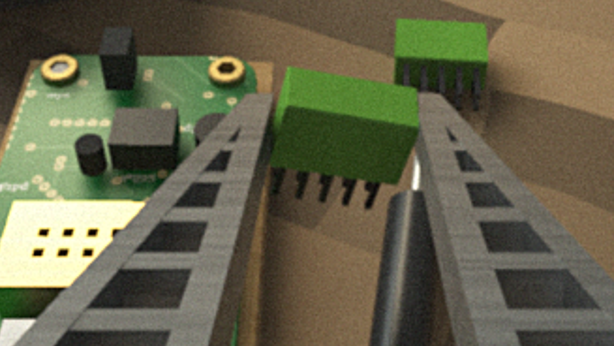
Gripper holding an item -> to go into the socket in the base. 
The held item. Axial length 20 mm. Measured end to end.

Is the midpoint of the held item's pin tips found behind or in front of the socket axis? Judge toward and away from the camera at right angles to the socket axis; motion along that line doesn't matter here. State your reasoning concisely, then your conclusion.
Bottom at (321, 190), socket at (90, 242)
Gap along the axis ≈ 1.7 mm
Pushed straight in, it lands at (321, 198)
Its miss has a component of 12.9 px away from the viewer
Scale that way ≈ 5.4 px/mm
Offset = 12.9 / 5.4 = 2.4 mm
Answer: Behind

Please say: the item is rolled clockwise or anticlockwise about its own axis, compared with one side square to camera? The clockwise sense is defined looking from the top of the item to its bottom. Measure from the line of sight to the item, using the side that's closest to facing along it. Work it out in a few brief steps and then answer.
Across its bottom, its midline runs from (272, 183) to (370, 198)
Square to the camera, that would run from (274, 174) to (369, 207)
So it's rolled about 13° anticlockwise
Answer: Anticlockwise

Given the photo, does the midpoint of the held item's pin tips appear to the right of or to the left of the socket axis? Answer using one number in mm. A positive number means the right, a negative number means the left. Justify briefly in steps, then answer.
Bottom at (321, 190), socket at (90, 242)
Gap along the axis ≈ 1.7 mm
Pushed straight in, it lands at (321, 198)
Its miss has a component of 234.8 px to the right
Scale that way ≈ 6.91 px/mm
Offset = 234.8 / 6.91 = 34.0 mm
Answer: 34.0

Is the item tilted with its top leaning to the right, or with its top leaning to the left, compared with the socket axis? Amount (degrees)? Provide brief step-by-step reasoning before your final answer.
Bottom at (321, 190)
20 mm back along its center line: (353, 97)
If it were straight, that would be at (323, 94)
The difference has a component of 29.4 px to the right
At about 7.3 px/mm, that's 29.4 / 7.3 = 4.0 mm
Its top leans asin(4.0 / 20) = 12° that way, so its bottom points to the left
Answer: Right, 12 degrees

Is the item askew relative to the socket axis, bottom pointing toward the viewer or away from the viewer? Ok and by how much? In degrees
Away, 2 degrees

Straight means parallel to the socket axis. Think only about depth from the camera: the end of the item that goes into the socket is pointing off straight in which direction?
Away from the camera

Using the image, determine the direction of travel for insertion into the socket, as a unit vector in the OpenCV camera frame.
[-0.03, 0.75, 0.66]

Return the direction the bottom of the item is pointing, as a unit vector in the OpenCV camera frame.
[-0.23, 0.73, 0.64]
